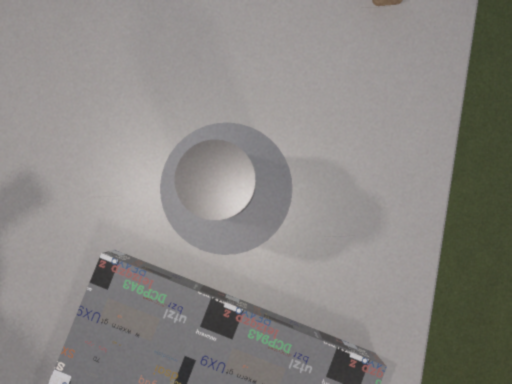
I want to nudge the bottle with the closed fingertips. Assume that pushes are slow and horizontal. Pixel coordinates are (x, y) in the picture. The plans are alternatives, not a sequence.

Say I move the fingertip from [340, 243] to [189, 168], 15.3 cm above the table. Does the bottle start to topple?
Yes

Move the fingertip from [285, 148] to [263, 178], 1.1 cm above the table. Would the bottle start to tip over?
No.

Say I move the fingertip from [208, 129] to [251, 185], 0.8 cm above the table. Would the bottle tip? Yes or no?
No

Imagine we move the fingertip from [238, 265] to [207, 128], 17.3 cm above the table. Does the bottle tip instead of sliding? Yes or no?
Yes
